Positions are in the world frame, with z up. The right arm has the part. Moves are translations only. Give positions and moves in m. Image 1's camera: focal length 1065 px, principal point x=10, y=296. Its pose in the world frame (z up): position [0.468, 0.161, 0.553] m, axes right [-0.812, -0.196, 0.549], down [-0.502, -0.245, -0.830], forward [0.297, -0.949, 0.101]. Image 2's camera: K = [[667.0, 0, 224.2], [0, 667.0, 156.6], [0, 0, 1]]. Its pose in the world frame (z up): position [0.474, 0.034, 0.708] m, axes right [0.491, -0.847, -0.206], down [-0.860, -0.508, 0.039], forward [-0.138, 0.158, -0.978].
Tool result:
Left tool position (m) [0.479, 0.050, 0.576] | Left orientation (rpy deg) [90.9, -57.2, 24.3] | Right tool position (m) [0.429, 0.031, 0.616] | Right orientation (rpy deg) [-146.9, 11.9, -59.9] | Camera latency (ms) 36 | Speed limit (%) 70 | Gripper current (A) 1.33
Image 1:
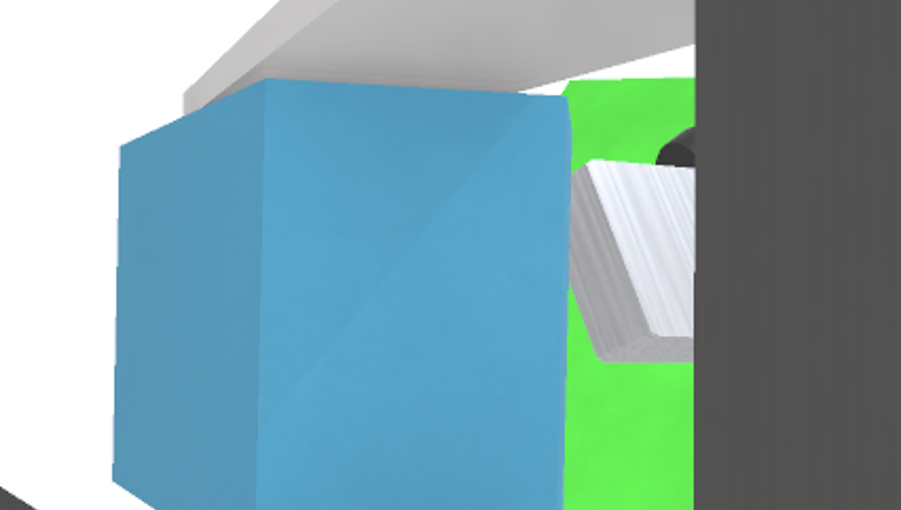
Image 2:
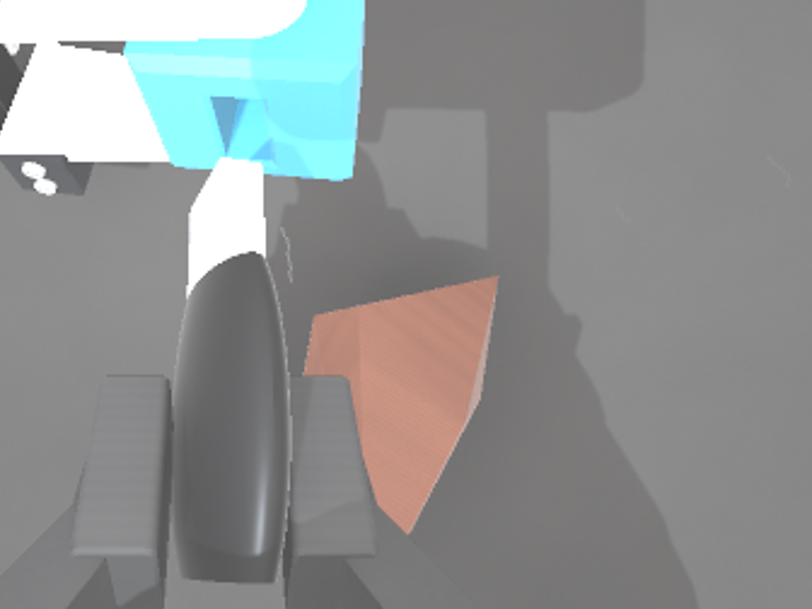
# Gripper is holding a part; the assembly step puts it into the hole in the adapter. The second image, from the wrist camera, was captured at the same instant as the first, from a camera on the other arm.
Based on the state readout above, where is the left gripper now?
[0.479, 0.050, 0.576]

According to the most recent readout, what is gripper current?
1.33 A
